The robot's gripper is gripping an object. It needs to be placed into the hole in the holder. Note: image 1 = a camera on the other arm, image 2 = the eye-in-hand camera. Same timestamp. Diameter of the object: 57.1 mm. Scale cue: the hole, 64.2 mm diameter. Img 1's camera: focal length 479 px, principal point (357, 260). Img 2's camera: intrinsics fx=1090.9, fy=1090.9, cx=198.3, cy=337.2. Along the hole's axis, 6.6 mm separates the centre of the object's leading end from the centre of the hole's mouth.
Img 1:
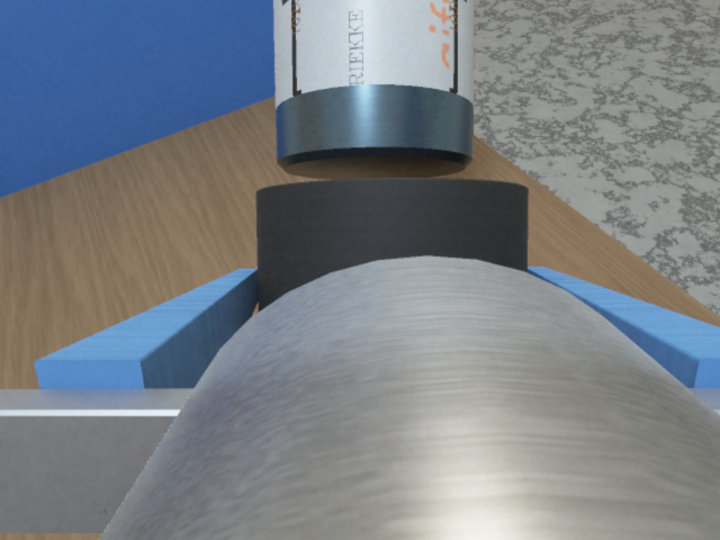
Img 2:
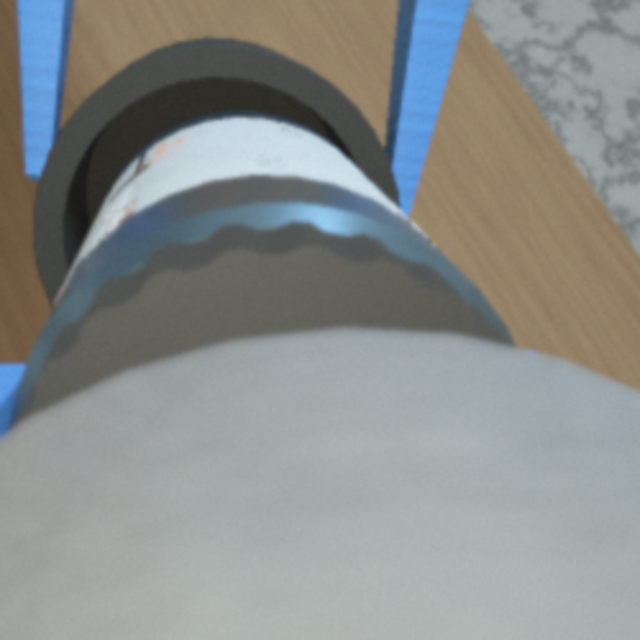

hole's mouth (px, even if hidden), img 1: (389, 192)
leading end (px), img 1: (374, 170)
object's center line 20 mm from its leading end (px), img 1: (373, 102)
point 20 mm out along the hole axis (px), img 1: (389, 123)
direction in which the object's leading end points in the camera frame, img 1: [0.01, 1.00, 0.06]
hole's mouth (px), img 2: (217, 235)
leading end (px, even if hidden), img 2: (238, 253)
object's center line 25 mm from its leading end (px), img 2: (243, 283)
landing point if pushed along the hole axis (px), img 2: (237, 247)
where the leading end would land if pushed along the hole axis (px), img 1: (374, 193)

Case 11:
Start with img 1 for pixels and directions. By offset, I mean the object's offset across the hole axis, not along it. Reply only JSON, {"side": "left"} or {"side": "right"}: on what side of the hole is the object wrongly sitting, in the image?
{"side": "left"}

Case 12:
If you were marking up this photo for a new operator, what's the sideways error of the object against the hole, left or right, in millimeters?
Left, 4 mm

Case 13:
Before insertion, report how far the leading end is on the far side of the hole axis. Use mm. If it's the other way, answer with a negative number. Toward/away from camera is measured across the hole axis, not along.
+2
